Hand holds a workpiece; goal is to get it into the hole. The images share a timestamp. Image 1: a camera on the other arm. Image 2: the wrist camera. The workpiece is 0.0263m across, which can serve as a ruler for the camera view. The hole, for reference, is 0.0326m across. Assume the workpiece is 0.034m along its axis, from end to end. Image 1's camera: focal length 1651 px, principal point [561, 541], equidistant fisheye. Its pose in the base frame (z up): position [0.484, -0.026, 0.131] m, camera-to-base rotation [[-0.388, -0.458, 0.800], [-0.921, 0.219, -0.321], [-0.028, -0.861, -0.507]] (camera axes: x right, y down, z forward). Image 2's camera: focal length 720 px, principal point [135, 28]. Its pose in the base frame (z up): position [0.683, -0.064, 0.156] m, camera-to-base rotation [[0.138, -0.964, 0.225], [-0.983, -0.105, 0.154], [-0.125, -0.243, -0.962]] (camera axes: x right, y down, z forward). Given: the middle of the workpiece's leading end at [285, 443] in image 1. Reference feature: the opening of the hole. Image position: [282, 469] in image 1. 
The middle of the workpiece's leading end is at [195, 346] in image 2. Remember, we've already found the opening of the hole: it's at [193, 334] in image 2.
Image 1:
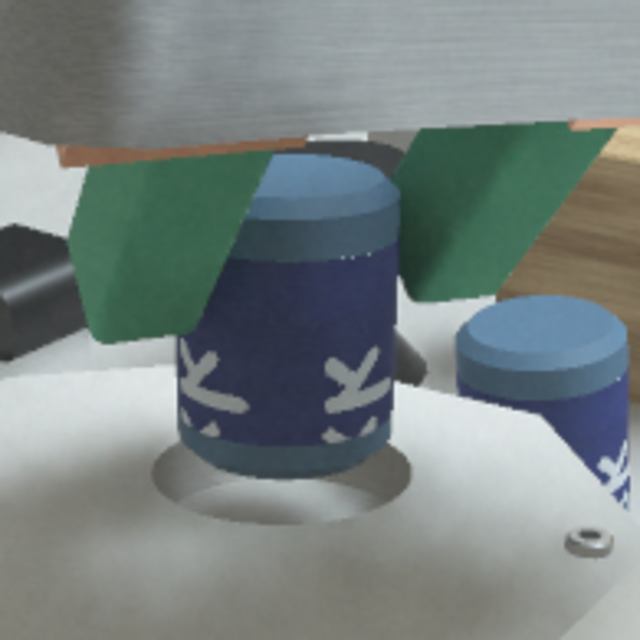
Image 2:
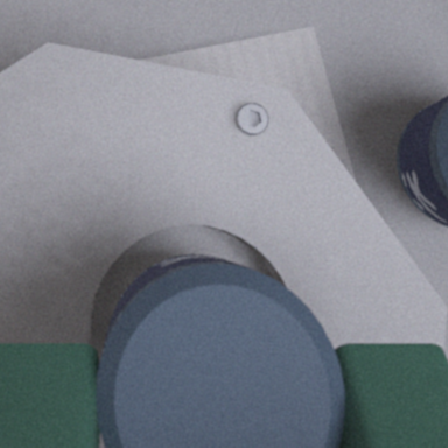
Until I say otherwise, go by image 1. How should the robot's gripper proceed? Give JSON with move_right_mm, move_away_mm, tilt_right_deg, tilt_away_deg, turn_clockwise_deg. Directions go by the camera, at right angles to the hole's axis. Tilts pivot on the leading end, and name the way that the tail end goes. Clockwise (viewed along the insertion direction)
{"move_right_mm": -0.4, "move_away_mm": 1.1, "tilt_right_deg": 0, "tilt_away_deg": 0, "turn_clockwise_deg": 0}
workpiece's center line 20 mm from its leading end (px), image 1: [286, 287]
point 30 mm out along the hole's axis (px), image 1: [283, 235]
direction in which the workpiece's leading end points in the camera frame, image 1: [-0.07, 0.90, 0.43]
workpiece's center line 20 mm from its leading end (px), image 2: [209, 372]
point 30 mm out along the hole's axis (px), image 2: [215, 371]
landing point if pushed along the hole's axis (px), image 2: [193, 342]
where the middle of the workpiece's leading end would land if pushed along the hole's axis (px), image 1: [285, 473]
